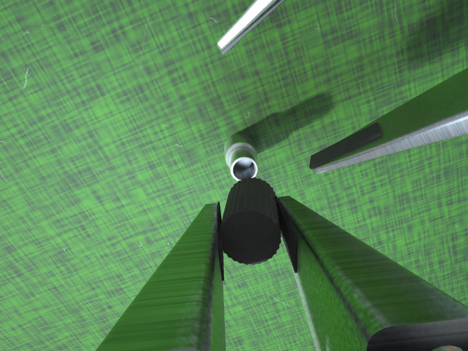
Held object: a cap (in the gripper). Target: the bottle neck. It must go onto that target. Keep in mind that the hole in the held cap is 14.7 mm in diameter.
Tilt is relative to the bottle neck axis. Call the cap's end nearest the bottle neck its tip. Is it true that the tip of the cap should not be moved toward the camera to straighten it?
No
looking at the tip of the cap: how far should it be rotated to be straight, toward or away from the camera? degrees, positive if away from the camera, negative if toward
-4°
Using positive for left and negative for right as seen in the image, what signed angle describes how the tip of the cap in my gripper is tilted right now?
-7°
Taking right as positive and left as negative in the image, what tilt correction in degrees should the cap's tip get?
-7°
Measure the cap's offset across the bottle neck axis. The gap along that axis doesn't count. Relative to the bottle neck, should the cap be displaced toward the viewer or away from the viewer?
Away from the viewer
